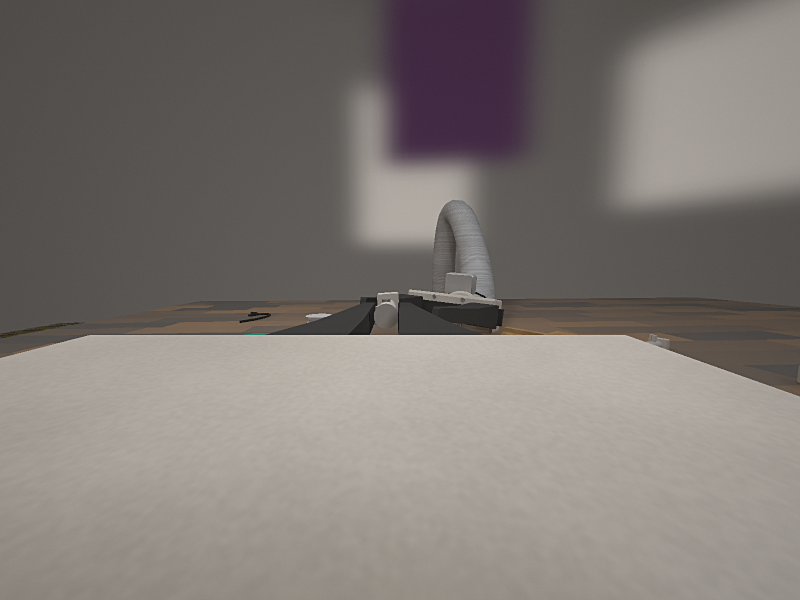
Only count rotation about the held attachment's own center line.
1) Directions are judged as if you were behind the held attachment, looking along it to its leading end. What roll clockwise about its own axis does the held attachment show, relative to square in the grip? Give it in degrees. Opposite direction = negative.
-4
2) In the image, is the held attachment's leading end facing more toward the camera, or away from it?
away
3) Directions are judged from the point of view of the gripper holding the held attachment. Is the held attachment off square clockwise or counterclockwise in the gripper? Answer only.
counterclockwise
